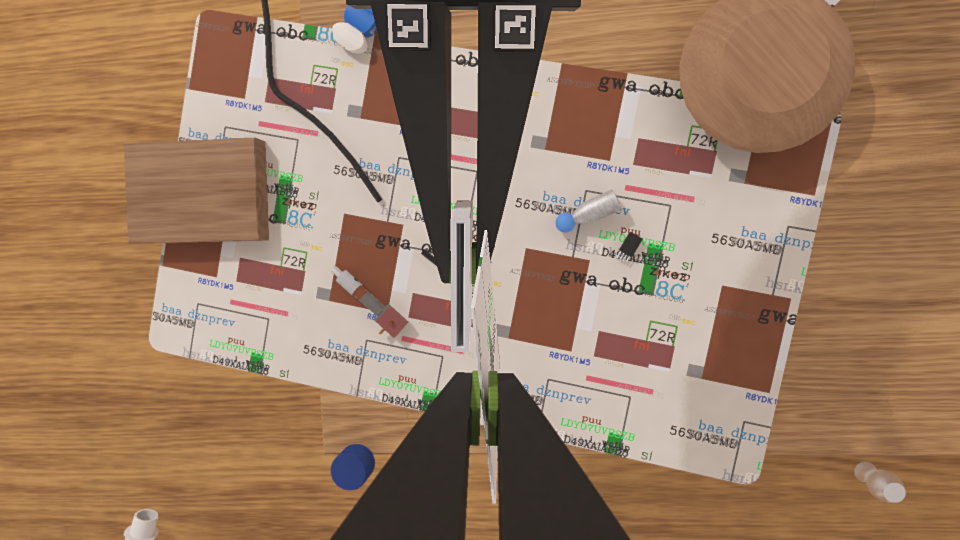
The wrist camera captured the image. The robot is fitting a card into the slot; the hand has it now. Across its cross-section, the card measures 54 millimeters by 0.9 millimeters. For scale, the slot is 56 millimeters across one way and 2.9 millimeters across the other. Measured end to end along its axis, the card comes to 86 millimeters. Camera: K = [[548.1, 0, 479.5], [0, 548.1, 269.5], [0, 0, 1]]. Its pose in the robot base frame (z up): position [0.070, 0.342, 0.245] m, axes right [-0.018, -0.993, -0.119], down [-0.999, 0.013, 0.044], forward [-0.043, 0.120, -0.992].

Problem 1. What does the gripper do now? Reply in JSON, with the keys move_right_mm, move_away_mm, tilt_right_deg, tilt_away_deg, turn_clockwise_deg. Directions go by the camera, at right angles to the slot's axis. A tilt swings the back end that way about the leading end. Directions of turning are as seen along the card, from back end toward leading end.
{"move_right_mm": -13.5, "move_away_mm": 3.8, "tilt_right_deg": 2, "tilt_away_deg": 1, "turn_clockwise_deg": 6}
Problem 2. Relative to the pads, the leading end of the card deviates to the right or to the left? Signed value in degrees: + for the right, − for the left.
2
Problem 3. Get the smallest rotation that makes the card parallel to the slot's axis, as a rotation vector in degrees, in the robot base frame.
[2, -1, 0]
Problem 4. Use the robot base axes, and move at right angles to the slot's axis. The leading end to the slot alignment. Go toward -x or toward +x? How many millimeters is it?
-x, 2.5 mm
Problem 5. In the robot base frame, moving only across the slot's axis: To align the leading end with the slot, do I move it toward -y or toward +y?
+y
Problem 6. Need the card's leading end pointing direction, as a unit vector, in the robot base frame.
[0.23, 0.07, -0.97]
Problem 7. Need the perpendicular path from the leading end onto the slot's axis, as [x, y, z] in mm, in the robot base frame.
[-2.5, 13.8, 0.7]
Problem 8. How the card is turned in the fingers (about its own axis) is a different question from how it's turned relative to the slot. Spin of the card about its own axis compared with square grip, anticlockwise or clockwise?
Anticlockwise
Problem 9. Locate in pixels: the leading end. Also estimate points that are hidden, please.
(492, 296)
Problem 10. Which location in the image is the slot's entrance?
(460, 287)
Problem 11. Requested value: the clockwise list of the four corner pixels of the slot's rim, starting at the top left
(456, 223), (463, 223), (463, 346), (456, 346)
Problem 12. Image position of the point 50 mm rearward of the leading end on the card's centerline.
(488, 349)
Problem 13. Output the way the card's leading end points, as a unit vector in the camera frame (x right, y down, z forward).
[0.05, -0.28, 0.96]
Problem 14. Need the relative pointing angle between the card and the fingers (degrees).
2 deg
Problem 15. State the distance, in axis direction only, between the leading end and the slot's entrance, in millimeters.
19.3 mm
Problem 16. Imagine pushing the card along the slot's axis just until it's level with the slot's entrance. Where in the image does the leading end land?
(492, 281)
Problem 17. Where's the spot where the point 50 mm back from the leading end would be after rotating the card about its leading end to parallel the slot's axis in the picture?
(493, 353)
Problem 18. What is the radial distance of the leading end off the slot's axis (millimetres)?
14.1 mm
